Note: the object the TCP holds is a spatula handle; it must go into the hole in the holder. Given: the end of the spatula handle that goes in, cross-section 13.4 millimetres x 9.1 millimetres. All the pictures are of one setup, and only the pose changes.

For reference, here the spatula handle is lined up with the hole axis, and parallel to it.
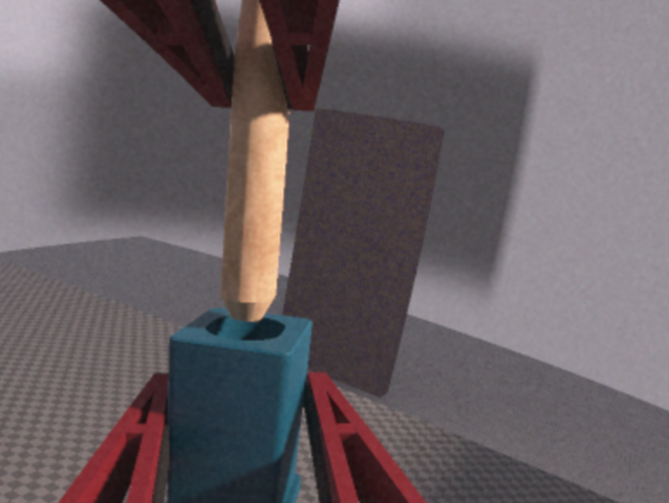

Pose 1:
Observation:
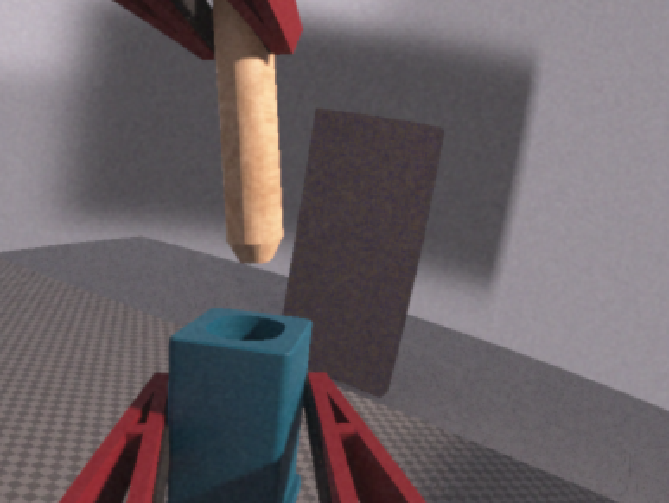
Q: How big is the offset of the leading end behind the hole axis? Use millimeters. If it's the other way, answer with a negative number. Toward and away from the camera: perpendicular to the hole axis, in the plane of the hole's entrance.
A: 4.1
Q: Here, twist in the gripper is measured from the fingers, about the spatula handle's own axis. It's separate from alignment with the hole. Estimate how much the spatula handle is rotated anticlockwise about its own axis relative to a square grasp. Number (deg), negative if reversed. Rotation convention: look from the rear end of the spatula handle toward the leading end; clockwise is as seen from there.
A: 17
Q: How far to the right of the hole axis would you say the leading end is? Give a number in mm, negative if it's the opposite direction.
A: 1.0
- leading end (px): (256, 259)
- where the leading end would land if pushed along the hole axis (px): (251, 321)
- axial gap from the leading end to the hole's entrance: 12.1 mm
